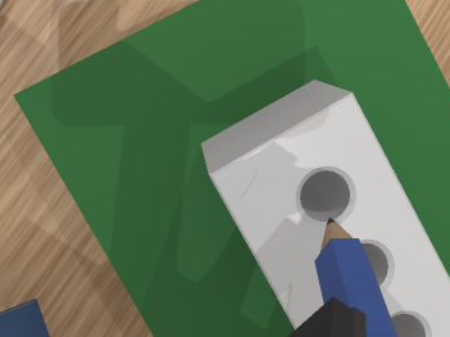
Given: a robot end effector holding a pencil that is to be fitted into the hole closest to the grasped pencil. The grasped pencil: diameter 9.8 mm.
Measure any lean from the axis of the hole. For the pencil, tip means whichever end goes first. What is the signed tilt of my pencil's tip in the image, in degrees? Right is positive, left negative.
4°
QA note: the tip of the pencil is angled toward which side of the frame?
Right
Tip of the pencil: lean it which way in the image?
Left
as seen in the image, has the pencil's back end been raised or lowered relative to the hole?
it's been lowered.
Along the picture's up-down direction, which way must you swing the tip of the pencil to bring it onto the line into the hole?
Downward
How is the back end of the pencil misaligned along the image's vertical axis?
Tilted down
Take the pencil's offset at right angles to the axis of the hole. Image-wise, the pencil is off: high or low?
Low
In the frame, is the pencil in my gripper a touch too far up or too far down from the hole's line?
down
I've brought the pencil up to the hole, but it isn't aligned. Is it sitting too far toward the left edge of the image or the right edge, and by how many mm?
The left edge, 2.3 mm
